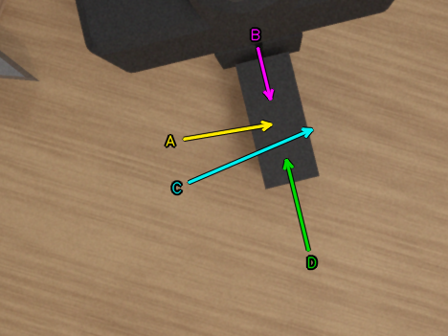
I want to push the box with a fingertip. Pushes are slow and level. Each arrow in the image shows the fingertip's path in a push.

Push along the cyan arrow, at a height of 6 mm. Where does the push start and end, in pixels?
From [189, 182] to [311, 129]

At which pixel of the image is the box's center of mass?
[277, 124]

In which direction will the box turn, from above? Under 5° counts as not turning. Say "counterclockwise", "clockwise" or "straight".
counterclockwise
